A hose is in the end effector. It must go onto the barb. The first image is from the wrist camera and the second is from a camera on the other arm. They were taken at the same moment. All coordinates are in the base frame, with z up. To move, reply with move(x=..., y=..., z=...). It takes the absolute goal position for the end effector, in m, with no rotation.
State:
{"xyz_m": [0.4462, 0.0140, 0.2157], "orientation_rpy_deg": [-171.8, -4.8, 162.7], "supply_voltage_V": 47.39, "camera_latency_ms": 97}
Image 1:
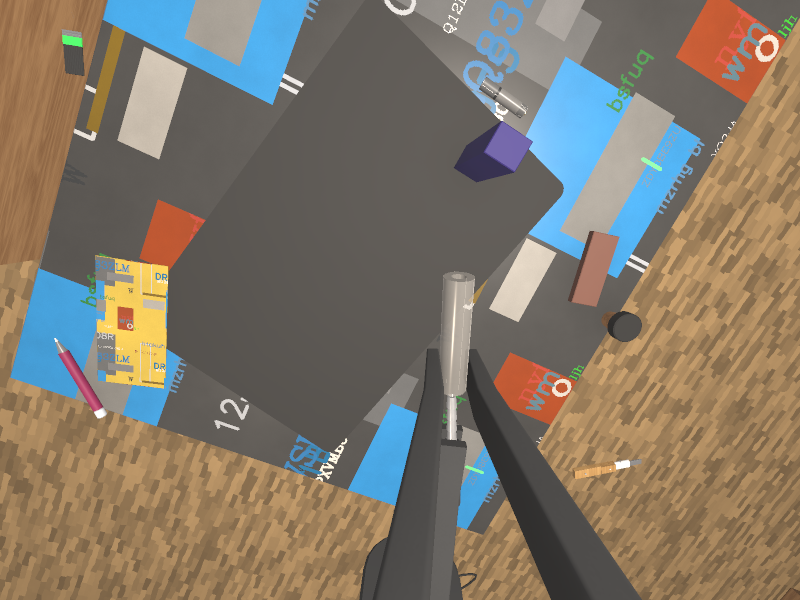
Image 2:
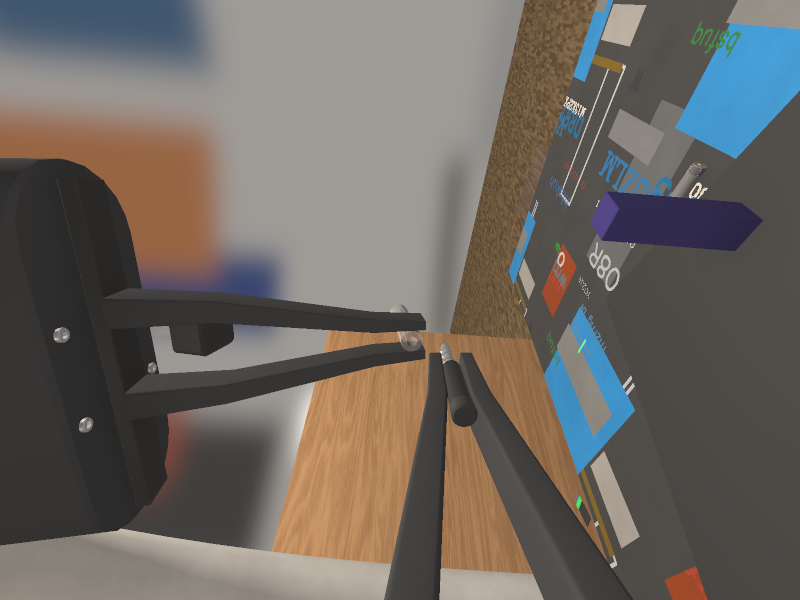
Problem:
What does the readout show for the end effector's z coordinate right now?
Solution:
0.2157
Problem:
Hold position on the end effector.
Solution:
move(x=0.4462, y=0.0140, z=0.2157)
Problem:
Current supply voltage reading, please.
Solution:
47.39 V
